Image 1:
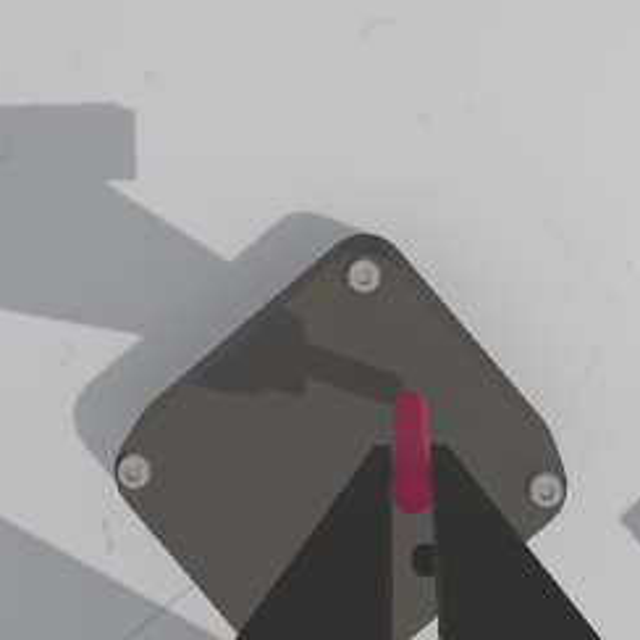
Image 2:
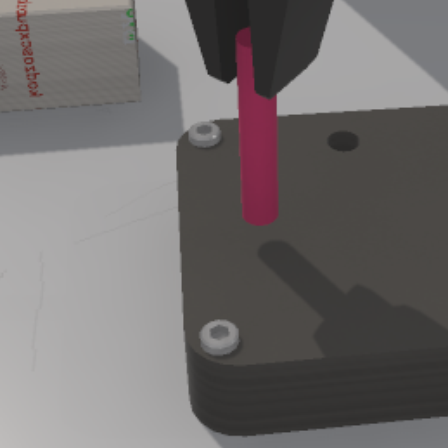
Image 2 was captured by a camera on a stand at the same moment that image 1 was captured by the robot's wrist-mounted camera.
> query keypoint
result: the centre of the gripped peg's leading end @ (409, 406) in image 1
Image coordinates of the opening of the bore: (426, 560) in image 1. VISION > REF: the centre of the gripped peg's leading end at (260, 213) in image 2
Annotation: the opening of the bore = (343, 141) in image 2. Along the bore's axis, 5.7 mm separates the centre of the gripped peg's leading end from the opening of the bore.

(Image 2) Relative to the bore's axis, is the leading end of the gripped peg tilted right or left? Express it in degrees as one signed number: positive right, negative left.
0
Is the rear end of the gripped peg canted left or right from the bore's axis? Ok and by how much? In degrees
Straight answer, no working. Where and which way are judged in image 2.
0 degrees
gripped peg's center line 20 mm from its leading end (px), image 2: (257, 117)
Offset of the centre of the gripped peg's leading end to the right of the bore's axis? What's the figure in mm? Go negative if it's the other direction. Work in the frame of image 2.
-15
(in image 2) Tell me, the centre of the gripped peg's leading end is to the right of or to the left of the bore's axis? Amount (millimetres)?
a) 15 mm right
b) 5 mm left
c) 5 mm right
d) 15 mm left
d
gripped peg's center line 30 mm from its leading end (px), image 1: (411, 479)
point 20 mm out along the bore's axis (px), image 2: (345, 53)
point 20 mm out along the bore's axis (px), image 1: (428, 620)
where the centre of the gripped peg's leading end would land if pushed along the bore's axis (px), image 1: (409, 395)
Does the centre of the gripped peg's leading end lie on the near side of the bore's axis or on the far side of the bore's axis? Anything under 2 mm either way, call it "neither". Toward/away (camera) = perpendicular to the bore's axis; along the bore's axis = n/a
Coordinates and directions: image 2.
near side
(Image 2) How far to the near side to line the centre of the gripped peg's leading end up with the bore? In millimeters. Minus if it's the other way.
-28
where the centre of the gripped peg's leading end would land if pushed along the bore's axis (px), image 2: (260, 238)
